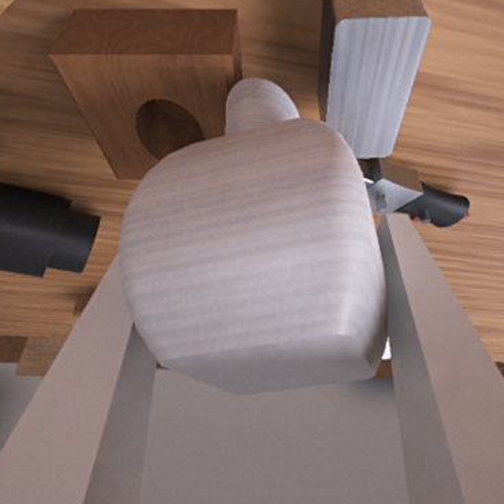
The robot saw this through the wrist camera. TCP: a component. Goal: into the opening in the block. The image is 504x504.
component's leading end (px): [264, 117]
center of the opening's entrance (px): [170, 139]
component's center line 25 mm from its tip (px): [270, 206]

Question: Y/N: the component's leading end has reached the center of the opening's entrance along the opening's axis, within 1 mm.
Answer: yes
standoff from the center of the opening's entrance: 0.7 mm
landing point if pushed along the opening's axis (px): [264, 114]
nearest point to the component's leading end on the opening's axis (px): [169, 141]

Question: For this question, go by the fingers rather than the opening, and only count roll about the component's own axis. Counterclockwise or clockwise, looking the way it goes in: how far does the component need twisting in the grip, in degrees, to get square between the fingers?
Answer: clockwise, 17 degrees

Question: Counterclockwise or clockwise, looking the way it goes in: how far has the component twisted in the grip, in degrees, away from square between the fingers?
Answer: counterclockwise, 17 degrees

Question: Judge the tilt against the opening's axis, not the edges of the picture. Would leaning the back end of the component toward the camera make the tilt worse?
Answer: Yes

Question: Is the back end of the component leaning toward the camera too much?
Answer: Yes

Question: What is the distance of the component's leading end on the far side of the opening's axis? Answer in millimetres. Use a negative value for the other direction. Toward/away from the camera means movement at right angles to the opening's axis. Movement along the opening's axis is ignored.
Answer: -14.1

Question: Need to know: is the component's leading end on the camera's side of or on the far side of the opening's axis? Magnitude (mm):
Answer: 14.1 mm to the camera's side

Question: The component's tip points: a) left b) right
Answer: a

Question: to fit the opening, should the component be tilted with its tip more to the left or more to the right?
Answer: right

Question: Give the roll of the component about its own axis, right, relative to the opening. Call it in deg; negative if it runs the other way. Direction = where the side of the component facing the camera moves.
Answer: -17

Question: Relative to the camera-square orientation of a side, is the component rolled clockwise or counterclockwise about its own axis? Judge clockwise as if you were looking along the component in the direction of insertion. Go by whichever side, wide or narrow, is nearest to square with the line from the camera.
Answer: counterclockwise
